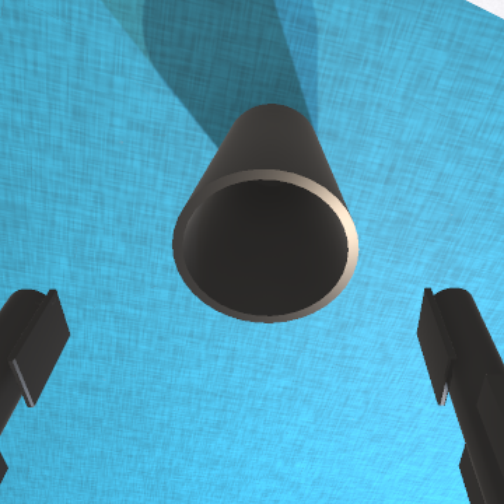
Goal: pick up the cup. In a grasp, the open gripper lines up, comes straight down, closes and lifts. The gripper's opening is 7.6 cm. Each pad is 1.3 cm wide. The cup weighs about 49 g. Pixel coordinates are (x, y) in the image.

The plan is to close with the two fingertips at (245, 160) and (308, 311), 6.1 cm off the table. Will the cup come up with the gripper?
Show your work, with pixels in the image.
Way in: a finger hits the cup at (219, 191).
Answer: No
